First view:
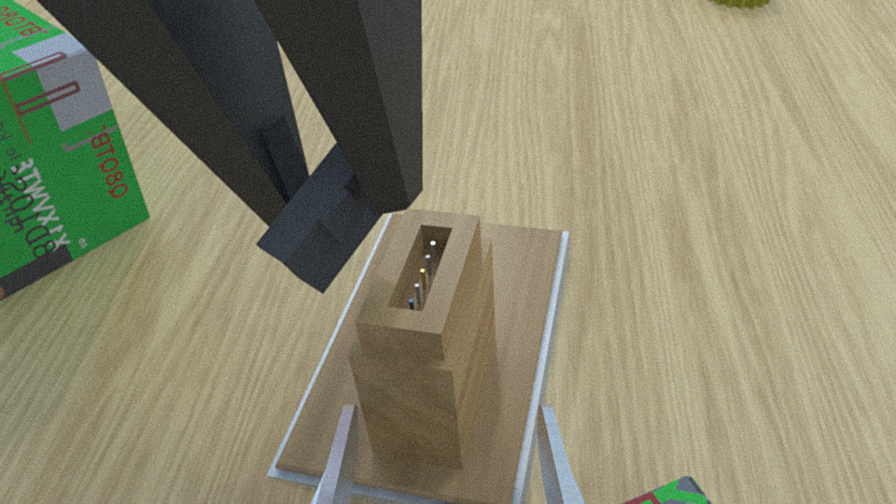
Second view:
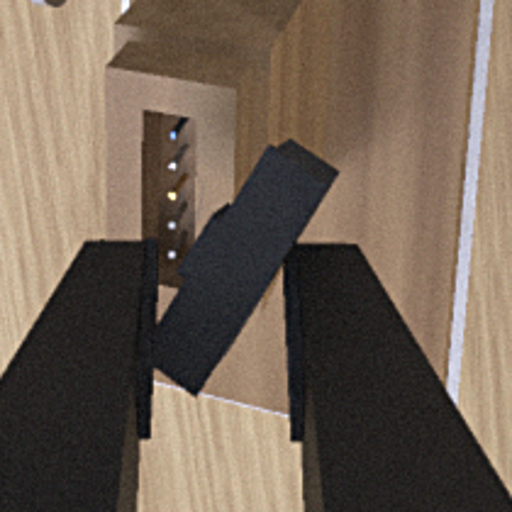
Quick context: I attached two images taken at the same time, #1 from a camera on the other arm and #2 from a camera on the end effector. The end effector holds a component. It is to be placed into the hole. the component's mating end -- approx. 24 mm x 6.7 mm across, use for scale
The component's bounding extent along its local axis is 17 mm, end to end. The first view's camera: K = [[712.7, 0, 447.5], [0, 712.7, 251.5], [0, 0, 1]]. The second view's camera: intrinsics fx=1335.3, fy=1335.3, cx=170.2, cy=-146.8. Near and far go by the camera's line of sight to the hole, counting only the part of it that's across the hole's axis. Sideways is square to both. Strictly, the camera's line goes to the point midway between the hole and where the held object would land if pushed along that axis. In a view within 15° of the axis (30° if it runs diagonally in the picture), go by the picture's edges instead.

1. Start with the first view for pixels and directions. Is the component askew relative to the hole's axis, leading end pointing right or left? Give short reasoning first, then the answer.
Leading end at (348, 237)
10 mm back along its center line: (329, 213)
If it were straight, that would be at (339, 196)
The difference has a component of 12.2 px left
At about 5.49 px/mm, that's 12.2 / 5.49 = 2.2 mm
Its tail end leans asin(2.2 / 10) = 13° that way, so its leading end points right
Answer: Right

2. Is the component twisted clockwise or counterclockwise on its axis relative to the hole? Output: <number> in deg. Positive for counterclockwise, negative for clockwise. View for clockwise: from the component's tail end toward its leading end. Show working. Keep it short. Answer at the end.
Across its leading end, its midline runs from (310, 286) to (384, 189)
Matched to the hole, that would run from (333, 294) to (362, 183)
So it's rolled about 25° clockwise
Answer: -25

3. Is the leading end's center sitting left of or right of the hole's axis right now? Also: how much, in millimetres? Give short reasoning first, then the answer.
Leading end at (348, 237), hole at (421, 265)
Gap along the axis ≈ 7.1 mm
Pushed straight in, it lands at (354, 263)
Its miss has a component of 66.3 px left
Scale that way ≈ 5.02 px/mm
Offset = 66.3 / 5.02 = 13.2 mm
Answer: Left, 13.2 mm

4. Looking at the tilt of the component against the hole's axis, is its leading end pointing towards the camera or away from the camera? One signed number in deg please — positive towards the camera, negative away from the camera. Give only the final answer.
-20

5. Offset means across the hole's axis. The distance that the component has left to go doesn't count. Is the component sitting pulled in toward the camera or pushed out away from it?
Pushed out away from the camera, 3.9 mm.

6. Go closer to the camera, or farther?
Closer.

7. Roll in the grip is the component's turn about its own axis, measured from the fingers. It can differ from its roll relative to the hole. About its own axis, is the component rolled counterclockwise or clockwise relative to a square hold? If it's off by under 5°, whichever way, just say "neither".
Clockwise
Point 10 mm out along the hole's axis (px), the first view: (416, 226)
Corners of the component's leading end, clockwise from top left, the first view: (371, 182), (397, 196), (323, 294), (298, 278)
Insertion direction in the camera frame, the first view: [0.07, 0.74, 0.67]
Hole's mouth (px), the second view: (168, 202)
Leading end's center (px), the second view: (260, 243)
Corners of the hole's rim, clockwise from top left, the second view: (142, 108), (196, 118), (193, 292), (141, 280)
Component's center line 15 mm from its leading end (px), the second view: (234, 268)
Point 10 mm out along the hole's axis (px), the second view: (139, 247)
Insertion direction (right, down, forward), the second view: [0.34, -0.28, 0.90]
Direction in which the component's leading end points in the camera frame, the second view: [0.24, 0.11, 0.96]
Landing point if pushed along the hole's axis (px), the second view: (276, 211)

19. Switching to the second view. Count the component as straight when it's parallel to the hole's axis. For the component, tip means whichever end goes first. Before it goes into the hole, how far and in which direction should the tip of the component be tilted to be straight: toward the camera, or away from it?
23° toward the camera

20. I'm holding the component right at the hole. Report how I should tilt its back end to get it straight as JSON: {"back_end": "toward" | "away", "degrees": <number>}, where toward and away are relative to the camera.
{"back_end": "away", "degrees": 23}
